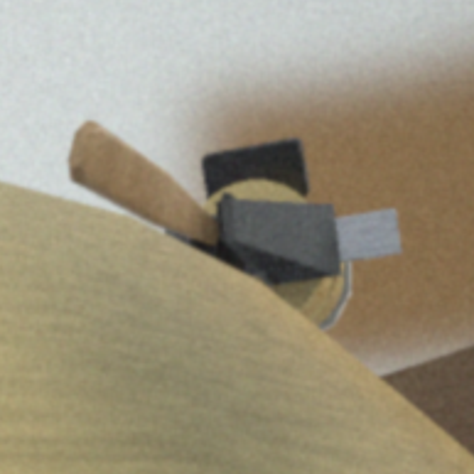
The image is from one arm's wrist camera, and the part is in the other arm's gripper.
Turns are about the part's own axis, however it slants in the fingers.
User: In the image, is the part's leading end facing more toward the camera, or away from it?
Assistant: toward

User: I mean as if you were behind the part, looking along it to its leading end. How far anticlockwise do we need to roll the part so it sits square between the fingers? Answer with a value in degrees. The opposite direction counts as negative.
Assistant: -20

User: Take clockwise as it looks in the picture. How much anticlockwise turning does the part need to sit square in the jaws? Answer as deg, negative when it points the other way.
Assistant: 20

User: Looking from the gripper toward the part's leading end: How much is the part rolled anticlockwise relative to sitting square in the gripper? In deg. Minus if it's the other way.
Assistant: 20
